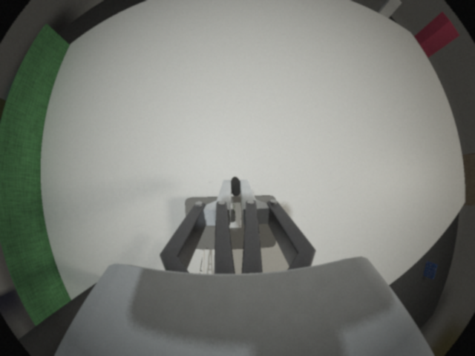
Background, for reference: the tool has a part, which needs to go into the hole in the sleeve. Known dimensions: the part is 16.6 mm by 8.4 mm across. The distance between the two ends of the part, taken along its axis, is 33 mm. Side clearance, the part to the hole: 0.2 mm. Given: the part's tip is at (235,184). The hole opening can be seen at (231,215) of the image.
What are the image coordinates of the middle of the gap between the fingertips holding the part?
(235,185)
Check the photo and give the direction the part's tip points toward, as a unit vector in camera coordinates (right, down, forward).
[-0.04, -0.05, 1.00]
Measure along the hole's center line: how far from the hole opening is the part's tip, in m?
Can't tell exactly from nearly end-on: roughly 0.0070 to 0.0290 m. A look from the side would settle it.
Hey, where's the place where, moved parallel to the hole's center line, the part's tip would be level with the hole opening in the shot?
(235,184)
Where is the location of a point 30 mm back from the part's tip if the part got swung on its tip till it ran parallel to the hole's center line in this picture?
(235,183)
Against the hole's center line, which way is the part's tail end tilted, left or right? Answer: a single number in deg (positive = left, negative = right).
-1
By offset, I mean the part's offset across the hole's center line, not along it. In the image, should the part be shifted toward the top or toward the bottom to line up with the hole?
Toward the bottom
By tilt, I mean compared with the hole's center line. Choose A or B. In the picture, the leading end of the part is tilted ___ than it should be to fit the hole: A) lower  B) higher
B
